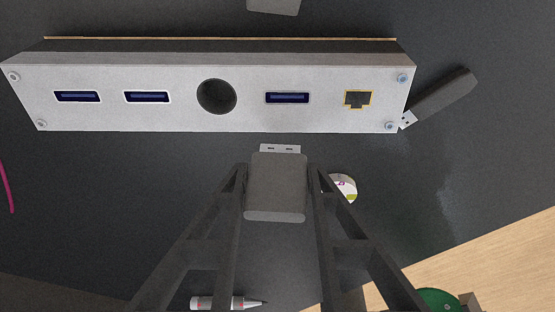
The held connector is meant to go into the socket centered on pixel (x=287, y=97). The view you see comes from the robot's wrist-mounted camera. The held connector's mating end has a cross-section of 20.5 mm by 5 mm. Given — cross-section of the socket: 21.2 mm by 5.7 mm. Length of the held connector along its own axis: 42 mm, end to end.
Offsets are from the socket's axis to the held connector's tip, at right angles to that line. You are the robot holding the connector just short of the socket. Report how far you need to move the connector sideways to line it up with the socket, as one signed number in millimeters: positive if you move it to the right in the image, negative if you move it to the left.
+3.5 mm
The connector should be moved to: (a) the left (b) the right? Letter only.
b
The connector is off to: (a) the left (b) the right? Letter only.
a
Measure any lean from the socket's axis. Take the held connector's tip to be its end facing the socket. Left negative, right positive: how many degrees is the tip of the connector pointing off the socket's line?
3°
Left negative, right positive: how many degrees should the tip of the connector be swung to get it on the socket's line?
-3°
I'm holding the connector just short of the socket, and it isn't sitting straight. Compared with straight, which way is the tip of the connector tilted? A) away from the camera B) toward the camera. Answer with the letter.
B
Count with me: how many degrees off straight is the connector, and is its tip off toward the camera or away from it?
7 degrees, toward the camera.
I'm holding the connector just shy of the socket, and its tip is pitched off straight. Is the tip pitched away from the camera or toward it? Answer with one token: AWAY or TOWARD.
TOWARD
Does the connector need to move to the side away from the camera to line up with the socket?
No
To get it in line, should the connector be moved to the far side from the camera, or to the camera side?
To the camera side, 23.8 mm.
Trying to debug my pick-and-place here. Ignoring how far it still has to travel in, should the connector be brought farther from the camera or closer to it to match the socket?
Closer
